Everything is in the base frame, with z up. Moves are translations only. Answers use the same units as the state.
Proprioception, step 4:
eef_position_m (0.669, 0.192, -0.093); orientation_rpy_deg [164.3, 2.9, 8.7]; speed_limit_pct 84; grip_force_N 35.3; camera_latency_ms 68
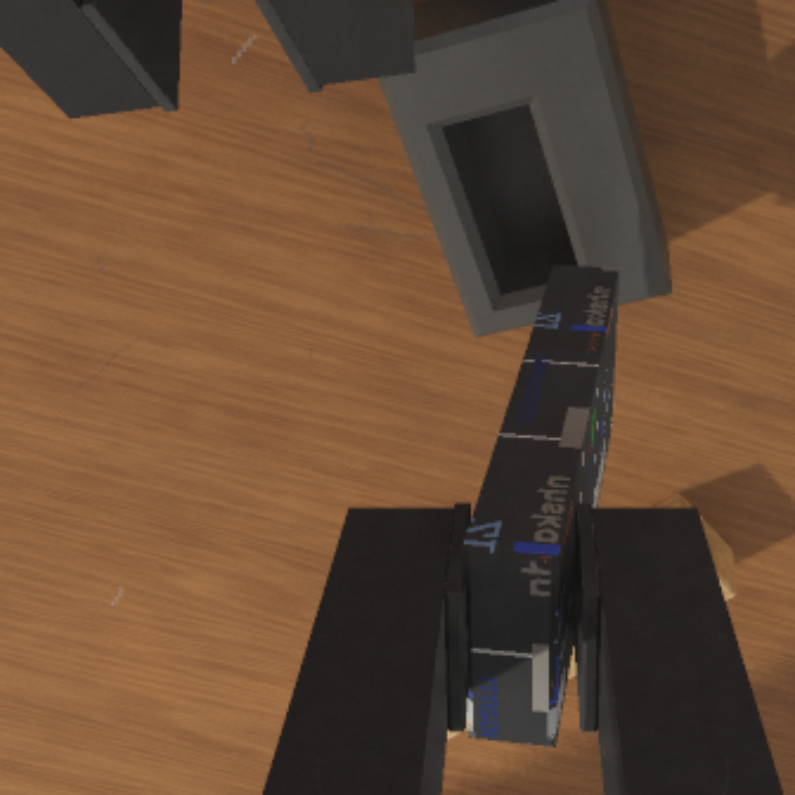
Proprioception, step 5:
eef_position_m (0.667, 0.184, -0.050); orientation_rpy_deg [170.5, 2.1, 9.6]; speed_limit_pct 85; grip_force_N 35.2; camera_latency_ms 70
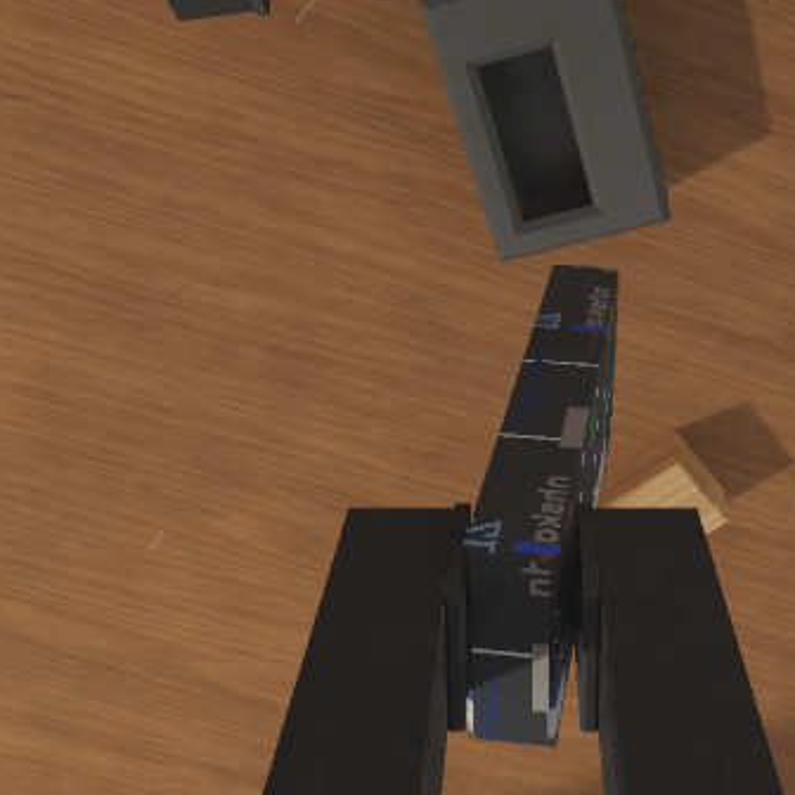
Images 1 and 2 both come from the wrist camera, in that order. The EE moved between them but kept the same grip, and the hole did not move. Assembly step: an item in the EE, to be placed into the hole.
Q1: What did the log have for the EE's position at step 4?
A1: (0.669, 0.192, -0.093)
